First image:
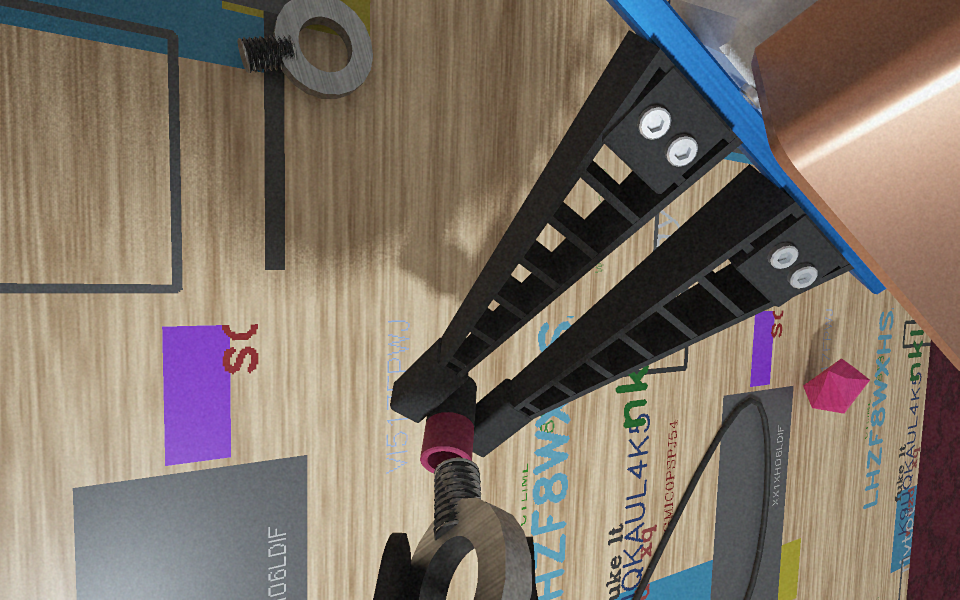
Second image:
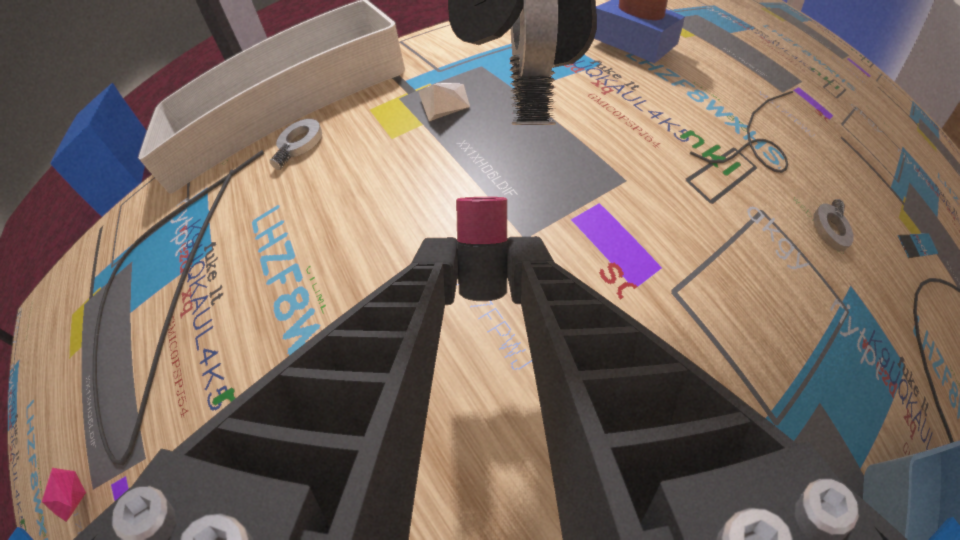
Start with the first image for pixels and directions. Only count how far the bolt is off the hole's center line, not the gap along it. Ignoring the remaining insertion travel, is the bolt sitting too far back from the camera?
No.

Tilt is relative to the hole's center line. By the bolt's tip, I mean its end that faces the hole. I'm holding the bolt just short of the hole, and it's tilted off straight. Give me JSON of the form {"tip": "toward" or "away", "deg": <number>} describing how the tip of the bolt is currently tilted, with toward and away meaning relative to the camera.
{"tip": "away", "deg": 6}

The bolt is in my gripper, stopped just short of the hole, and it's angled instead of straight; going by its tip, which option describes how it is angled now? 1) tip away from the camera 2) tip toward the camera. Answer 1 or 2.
1

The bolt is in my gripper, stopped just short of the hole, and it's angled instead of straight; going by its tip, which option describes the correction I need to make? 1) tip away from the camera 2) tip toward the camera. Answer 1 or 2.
2

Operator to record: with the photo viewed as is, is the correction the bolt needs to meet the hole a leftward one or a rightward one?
Leftward

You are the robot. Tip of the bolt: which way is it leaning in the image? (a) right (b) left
b
